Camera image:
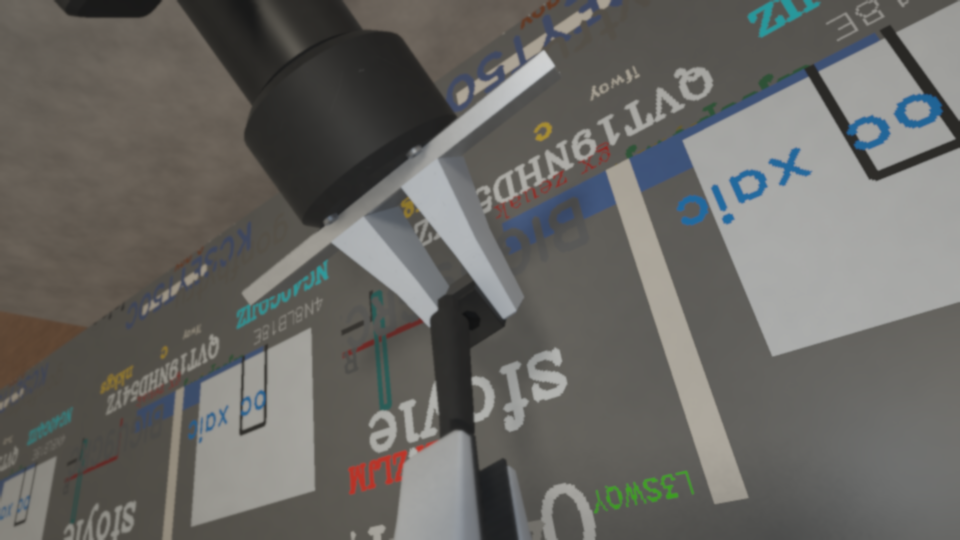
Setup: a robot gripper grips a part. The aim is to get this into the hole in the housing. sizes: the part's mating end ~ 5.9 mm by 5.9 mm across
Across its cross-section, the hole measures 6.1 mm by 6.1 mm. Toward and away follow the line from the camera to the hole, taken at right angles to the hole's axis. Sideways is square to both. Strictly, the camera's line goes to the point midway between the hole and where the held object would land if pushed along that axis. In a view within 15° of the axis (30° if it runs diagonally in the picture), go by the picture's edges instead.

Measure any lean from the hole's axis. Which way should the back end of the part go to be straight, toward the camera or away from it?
Toward the camera, by 10°.

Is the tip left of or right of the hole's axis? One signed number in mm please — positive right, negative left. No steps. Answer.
-8.2

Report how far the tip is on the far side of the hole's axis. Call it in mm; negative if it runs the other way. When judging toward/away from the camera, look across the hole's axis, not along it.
-4.6

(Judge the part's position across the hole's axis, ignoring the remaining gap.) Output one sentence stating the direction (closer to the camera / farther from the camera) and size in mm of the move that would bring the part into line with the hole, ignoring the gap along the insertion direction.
Move it 4.6 mm farther from the camera.

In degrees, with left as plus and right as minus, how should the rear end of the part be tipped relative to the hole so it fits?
+18°

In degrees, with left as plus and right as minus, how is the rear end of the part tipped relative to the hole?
-18°

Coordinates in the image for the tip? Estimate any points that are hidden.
[447, 302]

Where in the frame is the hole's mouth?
[469, 320]

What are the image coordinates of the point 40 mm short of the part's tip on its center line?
[455, 408]

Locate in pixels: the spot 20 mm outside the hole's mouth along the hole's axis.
[458, 352]

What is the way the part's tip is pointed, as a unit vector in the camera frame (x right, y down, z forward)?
[-0.09, -0.57, 0.82]

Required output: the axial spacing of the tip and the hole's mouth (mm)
3.6 mm

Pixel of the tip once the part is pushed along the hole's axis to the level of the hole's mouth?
[449, 297]

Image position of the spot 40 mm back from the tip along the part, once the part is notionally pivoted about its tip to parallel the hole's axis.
[414, 371]
